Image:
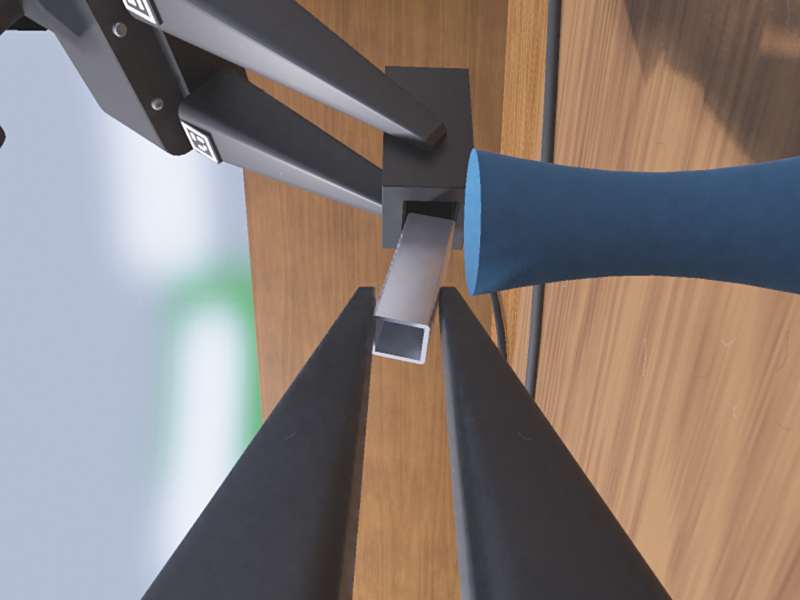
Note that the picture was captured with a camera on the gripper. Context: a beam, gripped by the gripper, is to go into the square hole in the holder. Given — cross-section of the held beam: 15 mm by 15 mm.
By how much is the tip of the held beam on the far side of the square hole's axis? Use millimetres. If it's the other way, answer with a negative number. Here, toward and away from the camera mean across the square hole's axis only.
4
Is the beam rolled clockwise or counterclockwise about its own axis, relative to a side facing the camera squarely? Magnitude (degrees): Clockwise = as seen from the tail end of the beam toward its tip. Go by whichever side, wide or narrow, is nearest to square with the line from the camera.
7 deg counterclockwise
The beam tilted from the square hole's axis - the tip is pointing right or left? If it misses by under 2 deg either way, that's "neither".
Right
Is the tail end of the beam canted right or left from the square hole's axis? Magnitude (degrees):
10 deg left
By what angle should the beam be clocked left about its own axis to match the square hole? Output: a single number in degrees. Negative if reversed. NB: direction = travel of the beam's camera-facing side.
0
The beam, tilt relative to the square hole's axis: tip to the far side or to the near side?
Far side
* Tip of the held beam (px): (429, 235)
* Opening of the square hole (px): (429, 217)
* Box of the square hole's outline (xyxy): [404, 202, 457, 232]
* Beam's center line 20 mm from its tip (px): (417, 275)
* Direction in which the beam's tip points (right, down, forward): [0.20, -0.66, 0.72]
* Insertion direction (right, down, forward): [0.00, -0.89, 0.45]
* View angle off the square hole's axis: 55 deg
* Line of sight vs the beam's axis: 37 deg
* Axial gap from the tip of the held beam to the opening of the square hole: 4 mm
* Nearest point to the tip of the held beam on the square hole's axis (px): (430, 228)
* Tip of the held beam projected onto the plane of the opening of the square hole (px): (429, 225)
